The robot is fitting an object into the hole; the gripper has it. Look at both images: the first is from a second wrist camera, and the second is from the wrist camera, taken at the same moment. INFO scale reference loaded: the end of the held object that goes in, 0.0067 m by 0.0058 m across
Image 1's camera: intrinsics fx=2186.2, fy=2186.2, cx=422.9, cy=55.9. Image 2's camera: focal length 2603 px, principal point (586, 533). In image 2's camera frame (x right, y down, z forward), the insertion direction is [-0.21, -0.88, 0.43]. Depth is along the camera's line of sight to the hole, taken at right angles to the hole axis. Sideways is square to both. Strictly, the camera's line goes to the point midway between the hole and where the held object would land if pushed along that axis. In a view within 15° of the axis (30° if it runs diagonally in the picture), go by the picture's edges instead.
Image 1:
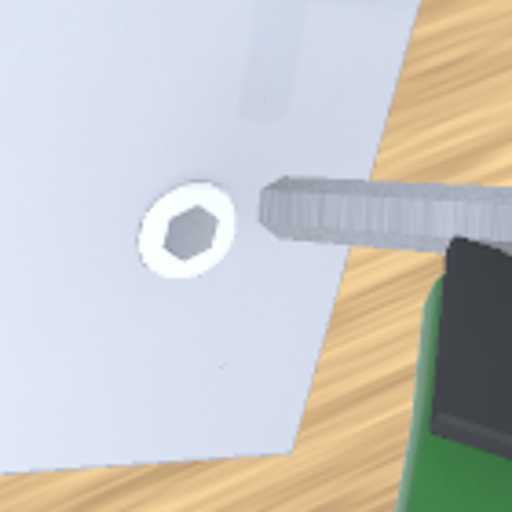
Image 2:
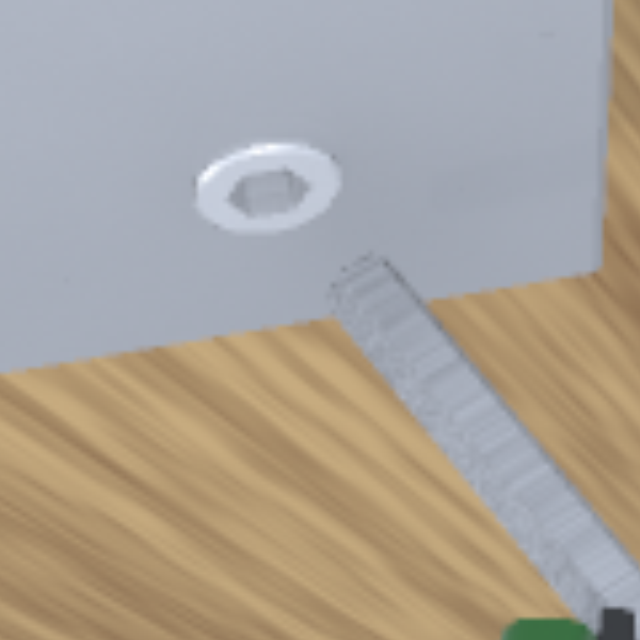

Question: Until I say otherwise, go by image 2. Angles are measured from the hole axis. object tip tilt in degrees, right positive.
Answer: -25
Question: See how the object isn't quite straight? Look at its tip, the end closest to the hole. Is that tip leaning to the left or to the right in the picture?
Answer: Left
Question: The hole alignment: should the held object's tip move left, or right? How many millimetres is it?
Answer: 5 mm left
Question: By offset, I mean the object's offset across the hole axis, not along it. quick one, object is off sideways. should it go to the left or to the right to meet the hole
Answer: to the left
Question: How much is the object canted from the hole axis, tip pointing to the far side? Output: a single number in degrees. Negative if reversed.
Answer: -2
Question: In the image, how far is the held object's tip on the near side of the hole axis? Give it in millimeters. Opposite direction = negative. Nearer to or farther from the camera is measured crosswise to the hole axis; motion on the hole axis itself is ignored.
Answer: -7
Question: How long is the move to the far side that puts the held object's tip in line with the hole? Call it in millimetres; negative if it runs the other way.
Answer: -7
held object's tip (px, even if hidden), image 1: (279, 207)
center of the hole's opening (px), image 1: (190, 233)
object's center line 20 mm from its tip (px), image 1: (387, 214)
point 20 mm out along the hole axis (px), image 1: (277, 325)
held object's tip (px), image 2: (355, 280)
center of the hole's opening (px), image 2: (268, 193)
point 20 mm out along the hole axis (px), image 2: (309, 409)
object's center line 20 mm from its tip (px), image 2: (500, 458)
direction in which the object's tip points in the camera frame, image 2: [-0.60, -0.73, 0.33]
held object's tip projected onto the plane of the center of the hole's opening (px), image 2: (345, 229)
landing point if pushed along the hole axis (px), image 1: (258, 186)
